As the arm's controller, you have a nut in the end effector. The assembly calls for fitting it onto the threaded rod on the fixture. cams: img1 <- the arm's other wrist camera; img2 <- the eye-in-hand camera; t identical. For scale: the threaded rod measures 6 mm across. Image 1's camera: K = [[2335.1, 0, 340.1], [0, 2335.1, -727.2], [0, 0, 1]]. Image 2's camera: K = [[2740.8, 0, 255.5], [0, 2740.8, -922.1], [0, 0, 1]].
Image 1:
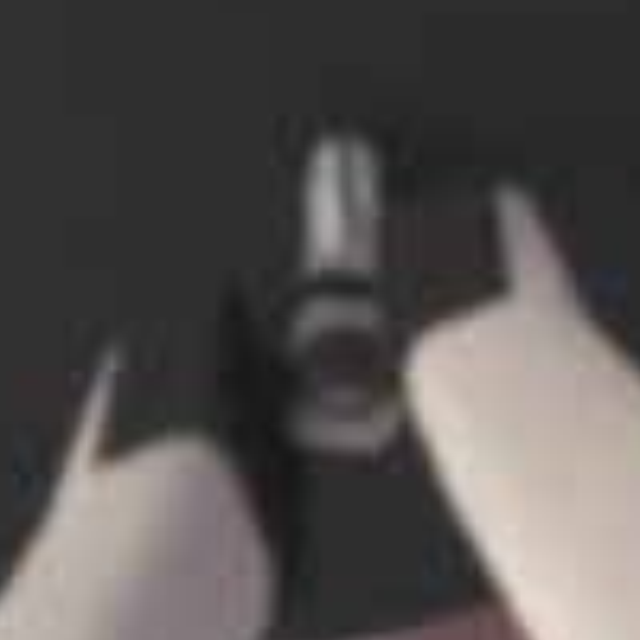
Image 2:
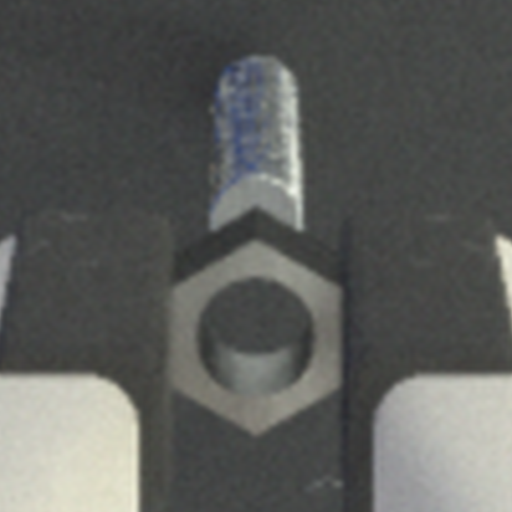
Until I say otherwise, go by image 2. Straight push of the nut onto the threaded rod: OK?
Yes. It's lined up and straight, so guide it straight on.
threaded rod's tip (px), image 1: (347, 282)
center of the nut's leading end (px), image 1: (346, 339)
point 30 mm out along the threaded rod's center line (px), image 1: (348, 497)
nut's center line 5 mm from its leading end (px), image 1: (346, 373)
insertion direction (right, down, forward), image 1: [0.00, 0.00, 1.00]
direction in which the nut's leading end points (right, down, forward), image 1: [0.00, 0.00, 1.00]
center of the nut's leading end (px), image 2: (255, 297)
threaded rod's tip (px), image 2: (256, 221)
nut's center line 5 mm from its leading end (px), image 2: (256, 336)
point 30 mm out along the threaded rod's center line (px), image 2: (256, 464)
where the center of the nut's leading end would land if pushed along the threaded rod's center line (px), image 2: (255, 227)
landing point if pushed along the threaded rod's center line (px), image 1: (345, 277)
